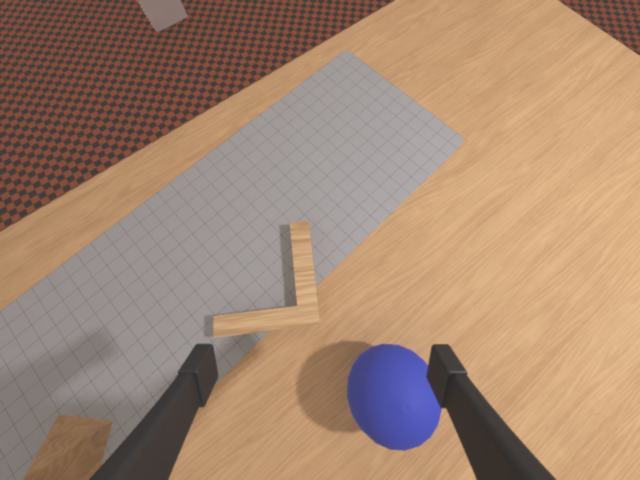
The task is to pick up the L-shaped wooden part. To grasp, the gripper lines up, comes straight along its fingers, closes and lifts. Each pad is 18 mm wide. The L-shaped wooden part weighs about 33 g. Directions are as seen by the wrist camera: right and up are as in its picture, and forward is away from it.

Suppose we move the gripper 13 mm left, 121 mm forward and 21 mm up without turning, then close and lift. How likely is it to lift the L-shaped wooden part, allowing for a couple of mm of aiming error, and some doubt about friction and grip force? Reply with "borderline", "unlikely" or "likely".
borderline
